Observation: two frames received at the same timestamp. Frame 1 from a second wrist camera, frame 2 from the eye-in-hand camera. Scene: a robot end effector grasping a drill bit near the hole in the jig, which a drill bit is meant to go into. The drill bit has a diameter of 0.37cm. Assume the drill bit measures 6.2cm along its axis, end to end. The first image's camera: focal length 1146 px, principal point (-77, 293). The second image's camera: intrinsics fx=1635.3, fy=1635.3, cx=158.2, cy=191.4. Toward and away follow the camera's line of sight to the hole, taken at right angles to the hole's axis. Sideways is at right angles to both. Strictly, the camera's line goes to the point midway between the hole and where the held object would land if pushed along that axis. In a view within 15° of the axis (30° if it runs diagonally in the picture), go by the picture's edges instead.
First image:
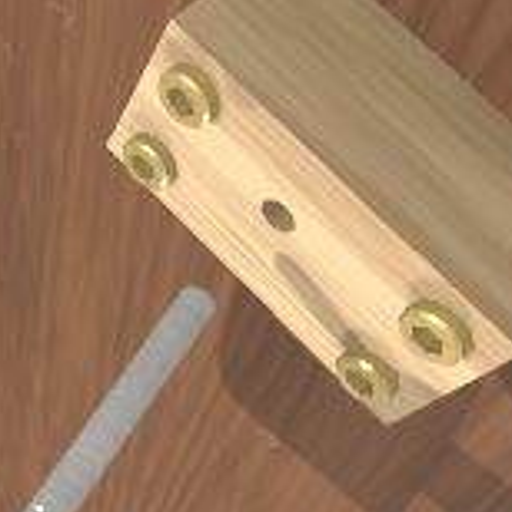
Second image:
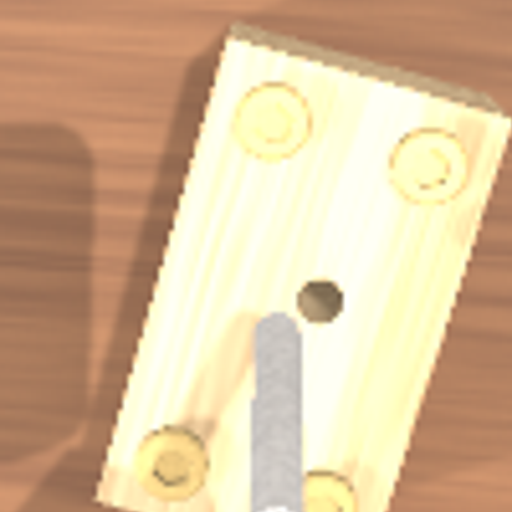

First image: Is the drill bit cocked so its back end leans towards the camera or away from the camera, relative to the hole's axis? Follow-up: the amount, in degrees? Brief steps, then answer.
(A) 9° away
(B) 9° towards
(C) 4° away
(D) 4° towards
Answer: If it were straight, the drill bit would be seen about 62° from end-on
It's seen about 58° from end-on
Its back end leans 62 - 58 = 4° towards the camera, so its leading end points away from the camera
=> D

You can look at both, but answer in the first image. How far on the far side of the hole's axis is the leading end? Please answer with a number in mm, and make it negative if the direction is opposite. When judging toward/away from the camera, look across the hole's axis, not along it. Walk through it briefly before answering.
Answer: The first image: leading end at (200, 297), hole at (278, 216)
The second image: leading end at (277, 330), hole at (320, 301)
Let g be the gap along the axis, d the offset away from the first image's camera, and s the offset downward in the first image
s ≈ 1.0 mm
In the first image it looks 10.5 mm out along the axis: 0.83 g + 0.55 d = 10.5
In the second image it looks -3.6 mm across the axis (right is positive): -0.9 d - 0.44 s = -3.6
Solving: g = 10.3 mm, d = 3.5 mm
=> +3.5

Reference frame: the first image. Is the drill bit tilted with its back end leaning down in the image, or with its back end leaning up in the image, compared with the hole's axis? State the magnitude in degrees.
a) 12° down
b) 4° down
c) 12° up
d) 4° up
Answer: a

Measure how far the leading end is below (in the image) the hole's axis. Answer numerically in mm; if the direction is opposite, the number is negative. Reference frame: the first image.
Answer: +1.0
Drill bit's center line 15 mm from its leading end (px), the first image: (120, 411)
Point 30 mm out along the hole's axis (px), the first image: (57, 407)
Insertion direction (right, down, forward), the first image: [0.75, -0.59, 0.31]
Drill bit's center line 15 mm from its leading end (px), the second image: (277, 430)
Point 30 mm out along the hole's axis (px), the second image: (332, 413)
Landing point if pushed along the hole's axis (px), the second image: (277, 298)
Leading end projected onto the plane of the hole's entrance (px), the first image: (270, 236)

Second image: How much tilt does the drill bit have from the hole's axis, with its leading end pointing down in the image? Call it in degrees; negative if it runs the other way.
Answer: -12

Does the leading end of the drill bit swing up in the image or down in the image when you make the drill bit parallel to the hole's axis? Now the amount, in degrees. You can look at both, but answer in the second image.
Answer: 12° down
